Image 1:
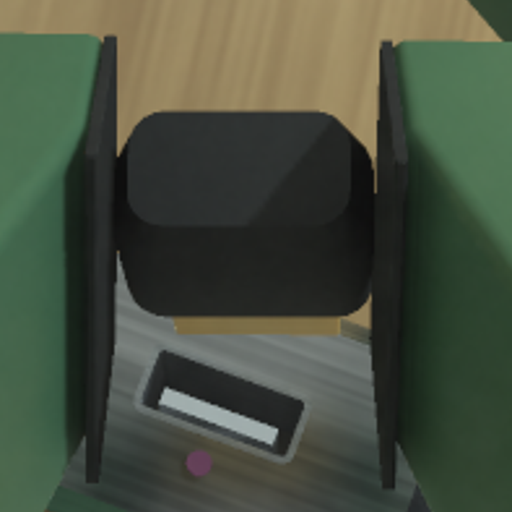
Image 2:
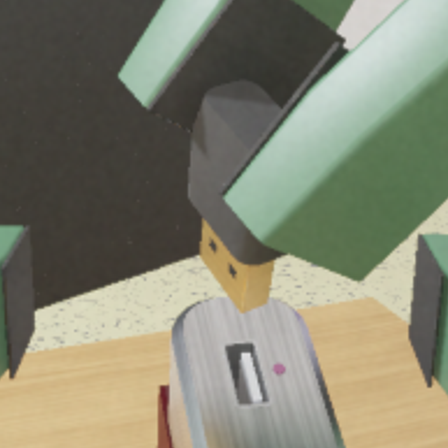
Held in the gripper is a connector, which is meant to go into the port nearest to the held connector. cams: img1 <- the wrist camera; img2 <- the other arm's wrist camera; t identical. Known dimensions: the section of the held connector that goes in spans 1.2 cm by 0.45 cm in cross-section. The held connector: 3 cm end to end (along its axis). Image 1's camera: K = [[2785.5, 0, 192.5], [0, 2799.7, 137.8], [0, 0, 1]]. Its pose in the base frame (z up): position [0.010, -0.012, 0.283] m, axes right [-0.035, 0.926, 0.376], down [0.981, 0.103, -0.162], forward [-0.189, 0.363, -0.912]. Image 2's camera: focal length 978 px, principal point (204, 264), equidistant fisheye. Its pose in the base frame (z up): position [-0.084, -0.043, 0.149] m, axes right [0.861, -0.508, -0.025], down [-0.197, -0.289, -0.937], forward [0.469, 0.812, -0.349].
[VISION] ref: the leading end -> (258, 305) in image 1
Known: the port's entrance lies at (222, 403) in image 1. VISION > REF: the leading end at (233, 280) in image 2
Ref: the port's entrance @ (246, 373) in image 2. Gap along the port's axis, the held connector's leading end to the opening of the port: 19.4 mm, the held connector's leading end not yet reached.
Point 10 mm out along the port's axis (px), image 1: (222, 371)
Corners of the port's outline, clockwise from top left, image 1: (160, 348), (306, 402), (285, 458), (138, 404)
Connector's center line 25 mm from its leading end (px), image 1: (242, 193)
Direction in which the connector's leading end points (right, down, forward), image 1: [0.06, 0.34, 0.94]
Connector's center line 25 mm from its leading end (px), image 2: (250, 146)
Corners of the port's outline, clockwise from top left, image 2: (224, 345), (253, 342), (269, 402), (239, 406)
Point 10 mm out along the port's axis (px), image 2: (252, 330)
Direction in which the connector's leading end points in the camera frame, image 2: [-0.06, 0.67, 0.74]
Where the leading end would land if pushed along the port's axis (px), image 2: (224, 367)
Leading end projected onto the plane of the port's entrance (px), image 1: (255, 373)

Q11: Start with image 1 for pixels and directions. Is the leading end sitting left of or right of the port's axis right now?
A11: Right

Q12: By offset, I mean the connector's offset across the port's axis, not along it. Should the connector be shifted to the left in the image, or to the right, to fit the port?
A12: It should be shifted to the left.

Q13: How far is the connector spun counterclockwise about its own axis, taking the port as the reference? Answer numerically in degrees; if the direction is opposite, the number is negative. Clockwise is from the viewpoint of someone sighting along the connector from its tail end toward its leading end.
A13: 19.5

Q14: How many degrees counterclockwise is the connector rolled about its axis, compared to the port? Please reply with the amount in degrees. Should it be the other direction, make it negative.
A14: 19.5

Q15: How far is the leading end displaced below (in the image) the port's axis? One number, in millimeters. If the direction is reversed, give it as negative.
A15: -2.4

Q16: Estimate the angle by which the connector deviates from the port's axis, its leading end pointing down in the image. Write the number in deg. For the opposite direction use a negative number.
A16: 0.9
